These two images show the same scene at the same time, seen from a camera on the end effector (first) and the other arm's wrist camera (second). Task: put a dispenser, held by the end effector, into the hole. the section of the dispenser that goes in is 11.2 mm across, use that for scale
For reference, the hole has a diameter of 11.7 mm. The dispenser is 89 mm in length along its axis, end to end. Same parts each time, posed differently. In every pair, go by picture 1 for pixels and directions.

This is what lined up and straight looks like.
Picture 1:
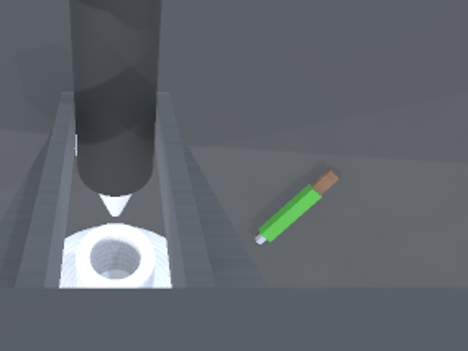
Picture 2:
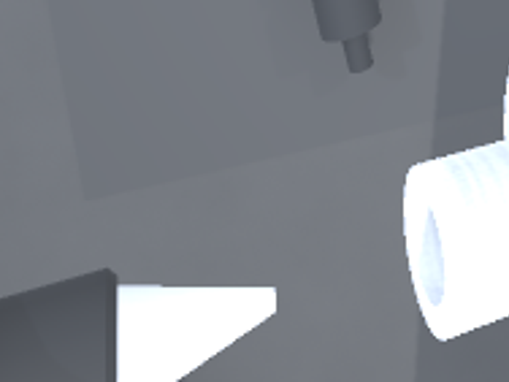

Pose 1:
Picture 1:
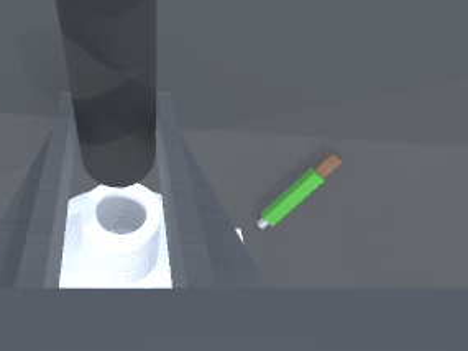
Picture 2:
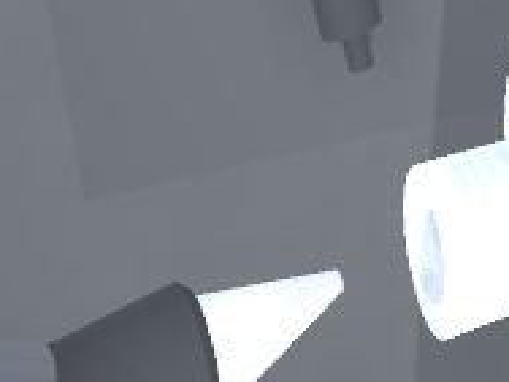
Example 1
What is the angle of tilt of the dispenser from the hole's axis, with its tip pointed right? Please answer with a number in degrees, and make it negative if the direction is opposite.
2

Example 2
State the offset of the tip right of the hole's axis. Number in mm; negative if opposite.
0

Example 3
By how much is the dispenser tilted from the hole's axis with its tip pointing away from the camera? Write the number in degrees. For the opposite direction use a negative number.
13

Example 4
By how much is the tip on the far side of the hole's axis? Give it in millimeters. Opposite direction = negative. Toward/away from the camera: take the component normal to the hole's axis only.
0

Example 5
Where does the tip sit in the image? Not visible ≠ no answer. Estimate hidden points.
(121, 185)

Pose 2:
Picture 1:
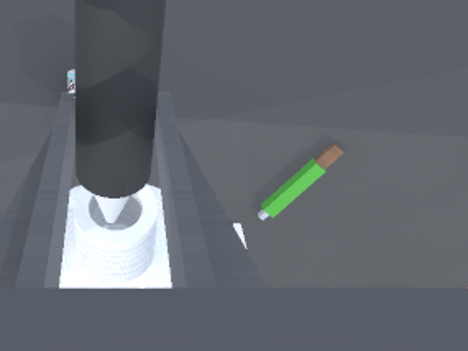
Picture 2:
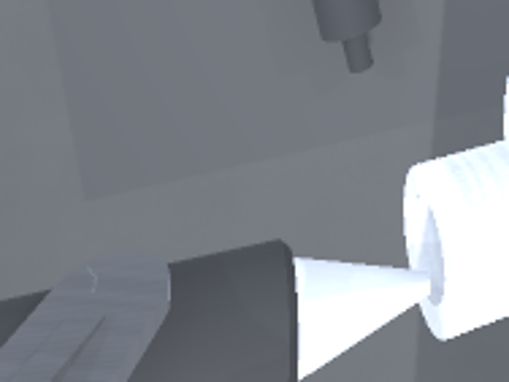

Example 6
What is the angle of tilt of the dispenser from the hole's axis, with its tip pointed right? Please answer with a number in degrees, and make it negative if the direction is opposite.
-2

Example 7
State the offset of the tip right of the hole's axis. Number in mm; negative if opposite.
-1

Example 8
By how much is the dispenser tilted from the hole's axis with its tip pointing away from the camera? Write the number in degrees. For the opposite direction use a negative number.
-4

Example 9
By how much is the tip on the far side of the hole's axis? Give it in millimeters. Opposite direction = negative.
-4

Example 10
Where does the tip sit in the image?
(110, 219)
